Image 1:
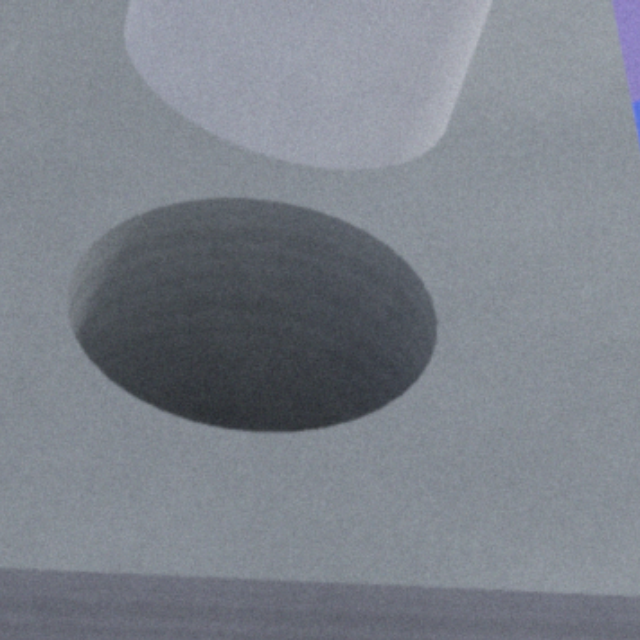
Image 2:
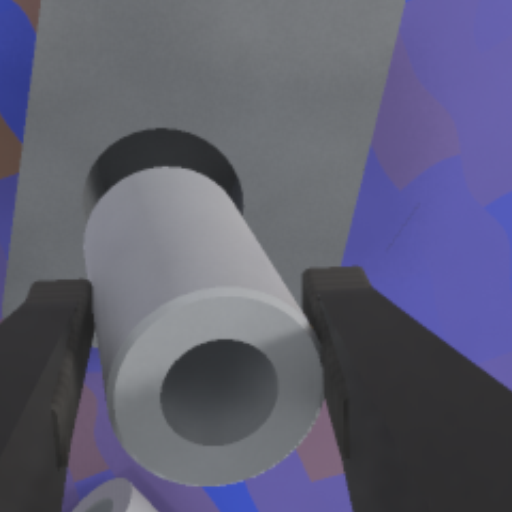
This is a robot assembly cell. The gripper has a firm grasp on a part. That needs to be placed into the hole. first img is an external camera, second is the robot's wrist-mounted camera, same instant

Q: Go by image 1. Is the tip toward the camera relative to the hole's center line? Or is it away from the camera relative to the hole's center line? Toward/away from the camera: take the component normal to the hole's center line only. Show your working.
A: Image 1: tip at [288, 68], hole at [253, 310]
Image 2: tip at [163, 243], hole at [162, 205]
Let g be the gap along the axis, d the offset away from image 1's camera, and s the offset to the right in image 1
s ≈ 0.6 mm
In image 1 it looks 20.2 mm out along the axis: 0.78 g + 0.62 d = 20.2
In image 2 it looks 6.4 mm out along the axis: 0.36 g - 0.92 d + 0.15 s = 6.4
Solving: g = 23.9 mm, d = 2.5 mm
=> Away

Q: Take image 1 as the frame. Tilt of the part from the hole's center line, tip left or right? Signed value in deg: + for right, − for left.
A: -10

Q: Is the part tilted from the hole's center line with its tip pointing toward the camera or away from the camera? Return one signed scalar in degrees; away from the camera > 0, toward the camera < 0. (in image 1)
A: -4

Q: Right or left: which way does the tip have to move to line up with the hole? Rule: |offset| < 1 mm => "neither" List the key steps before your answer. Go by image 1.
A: Tip at [288, 68], hole at [253, 310]
Gap along the axis ≈ 23.9 mm
Pushed straight in, it lands at [261, 294]
Its miss has a component of 6.5 px right
Scale that way ≈ 11.45 px/mm
Offset = 6.5 / 11.45 = 0.6 mm
=> neither
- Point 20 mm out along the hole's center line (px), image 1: [275, 123]
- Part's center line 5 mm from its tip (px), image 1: [304, 18]
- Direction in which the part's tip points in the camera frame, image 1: [-0.29, 0.74, 0.60]
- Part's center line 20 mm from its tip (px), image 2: [182, 292]
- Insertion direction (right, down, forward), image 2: [0.04, -0.29, 0.96]
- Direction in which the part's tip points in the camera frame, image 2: [-0.14, -0.27, 0.95]
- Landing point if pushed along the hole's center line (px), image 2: [168, 195]
